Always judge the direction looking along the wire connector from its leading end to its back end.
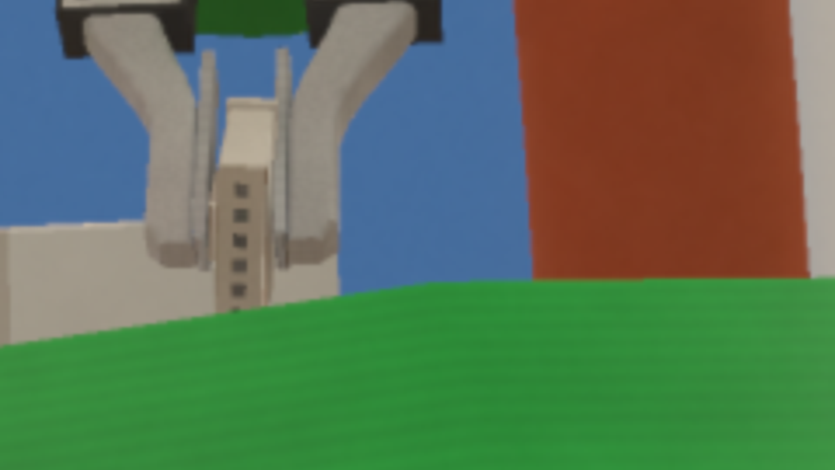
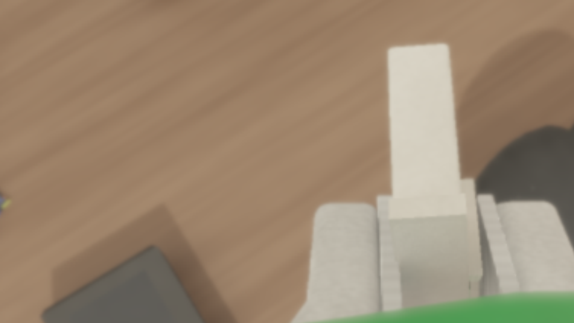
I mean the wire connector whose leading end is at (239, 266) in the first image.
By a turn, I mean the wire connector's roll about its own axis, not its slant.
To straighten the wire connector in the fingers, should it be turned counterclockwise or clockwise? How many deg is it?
5.4 deg counterclockwise
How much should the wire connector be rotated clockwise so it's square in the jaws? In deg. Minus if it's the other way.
-5.4
